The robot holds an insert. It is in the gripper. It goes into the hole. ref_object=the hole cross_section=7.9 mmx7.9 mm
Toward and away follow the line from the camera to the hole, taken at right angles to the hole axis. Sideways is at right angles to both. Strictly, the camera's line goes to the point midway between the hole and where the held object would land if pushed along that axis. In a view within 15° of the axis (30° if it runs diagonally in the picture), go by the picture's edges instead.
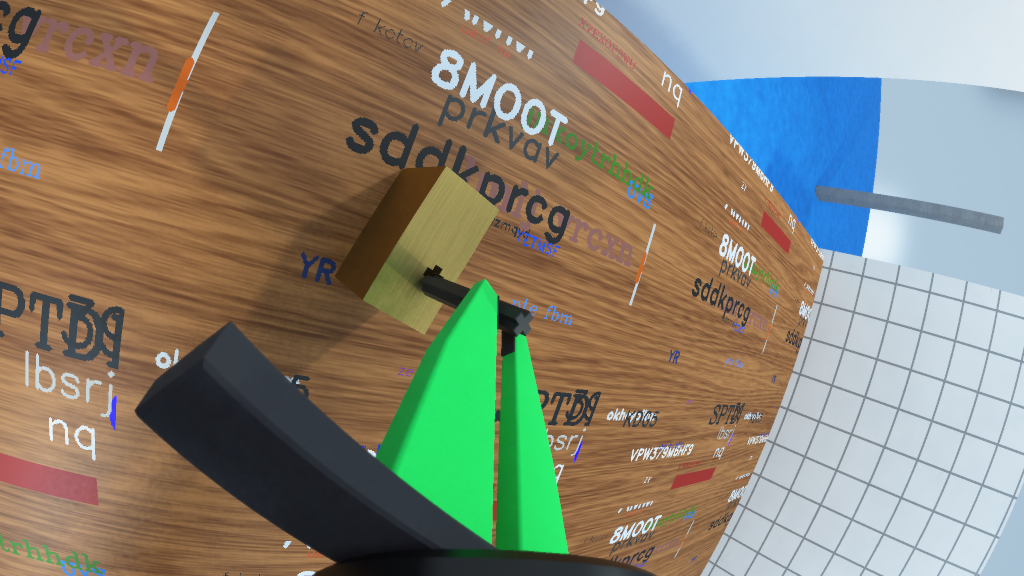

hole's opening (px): (433, 276)
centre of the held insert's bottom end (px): (429, 285)
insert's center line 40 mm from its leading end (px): (502, 315)
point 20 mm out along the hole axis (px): (460, 288)
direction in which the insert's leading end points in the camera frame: [-0.66, -0.23, 0.72]
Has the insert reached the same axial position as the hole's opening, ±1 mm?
yes
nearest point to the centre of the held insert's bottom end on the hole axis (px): (434, 276)
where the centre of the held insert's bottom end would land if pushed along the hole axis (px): (429, 284)
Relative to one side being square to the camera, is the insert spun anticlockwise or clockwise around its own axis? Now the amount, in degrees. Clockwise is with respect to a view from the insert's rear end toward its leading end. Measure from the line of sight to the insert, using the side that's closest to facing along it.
clockwise, 27°
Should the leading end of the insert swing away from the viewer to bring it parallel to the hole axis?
yes
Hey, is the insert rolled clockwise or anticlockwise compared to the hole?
clockwise
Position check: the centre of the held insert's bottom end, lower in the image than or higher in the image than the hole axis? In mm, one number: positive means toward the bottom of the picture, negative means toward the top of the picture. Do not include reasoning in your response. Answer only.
3.4
